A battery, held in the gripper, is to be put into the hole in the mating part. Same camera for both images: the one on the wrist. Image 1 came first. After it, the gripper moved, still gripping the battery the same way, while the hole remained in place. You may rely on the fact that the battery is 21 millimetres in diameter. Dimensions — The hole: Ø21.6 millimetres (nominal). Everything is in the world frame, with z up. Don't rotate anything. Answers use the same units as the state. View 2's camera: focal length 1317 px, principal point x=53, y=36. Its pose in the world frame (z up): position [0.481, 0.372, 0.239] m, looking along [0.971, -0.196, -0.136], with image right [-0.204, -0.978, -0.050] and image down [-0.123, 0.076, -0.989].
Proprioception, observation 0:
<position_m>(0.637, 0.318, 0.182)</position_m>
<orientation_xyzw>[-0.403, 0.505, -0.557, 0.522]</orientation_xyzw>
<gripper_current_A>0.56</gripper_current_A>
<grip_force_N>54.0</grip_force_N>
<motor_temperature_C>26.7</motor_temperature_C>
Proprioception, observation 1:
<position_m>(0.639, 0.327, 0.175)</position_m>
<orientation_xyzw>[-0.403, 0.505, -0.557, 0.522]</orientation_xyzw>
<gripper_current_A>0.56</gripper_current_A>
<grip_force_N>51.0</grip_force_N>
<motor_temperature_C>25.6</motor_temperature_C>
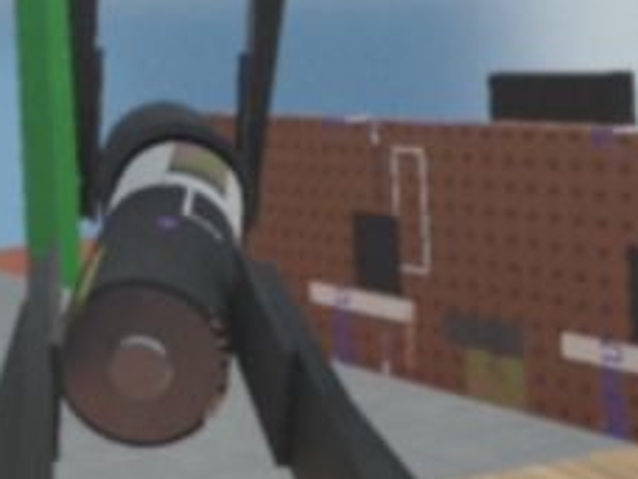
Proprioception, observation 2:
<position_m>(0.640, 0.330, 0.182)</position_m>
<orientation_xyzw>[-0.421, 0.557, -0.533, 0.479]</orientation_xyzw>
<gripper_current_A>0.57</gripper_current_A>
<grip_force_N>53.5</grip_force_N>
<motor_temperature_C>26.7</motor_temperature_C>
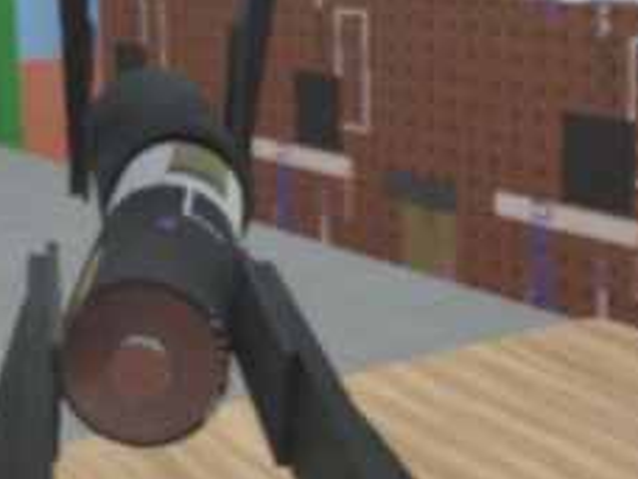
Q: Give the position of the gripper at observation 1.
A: (0.639, 0.327, 0.175)
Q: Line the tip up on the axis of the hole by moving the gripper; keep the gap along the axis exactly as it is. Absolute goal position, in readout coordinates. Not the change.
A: (0.640, 0.330, 0.182)
